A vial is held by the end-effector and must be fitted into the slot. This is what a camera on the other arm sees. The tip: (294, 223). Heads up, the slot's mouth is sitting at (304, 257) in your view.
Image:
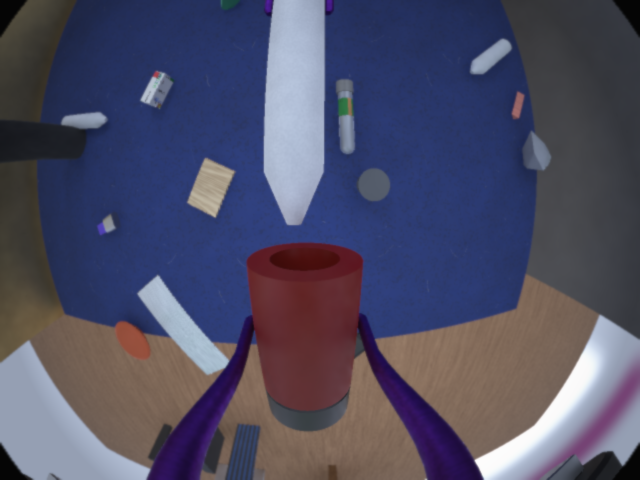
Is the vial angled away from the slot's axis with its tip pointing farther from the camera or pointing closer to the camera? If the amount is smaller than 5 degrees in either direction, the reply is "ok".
ok

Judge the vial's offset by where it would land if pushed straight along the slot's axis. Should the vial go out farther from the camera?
No

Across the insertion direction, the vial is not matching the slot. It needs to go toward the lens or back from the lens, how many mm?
Toward the lens, 13.9 mm.

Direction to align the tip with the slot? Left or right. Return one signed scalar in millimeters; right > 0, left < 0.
3.2

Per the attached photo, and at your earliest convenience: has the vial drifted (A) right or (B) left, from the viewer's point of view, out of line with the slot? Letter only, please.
B

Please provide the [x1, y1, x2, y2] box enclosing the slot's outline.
[269, 247, 340, 270]

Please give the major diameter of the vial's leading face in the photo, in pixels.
14

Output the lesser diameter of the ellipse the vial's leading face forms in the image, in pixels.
3

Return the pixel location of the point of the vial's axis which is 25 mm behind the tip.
(293, 150)

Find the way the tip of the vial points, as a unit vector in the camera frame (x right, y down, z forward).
[-0.01, 0.97, 0.25]

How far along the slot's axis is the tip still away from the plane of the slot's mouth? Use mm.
7.6 mm

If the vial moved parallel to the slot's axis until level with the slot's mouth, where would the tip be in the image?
(294, 245)
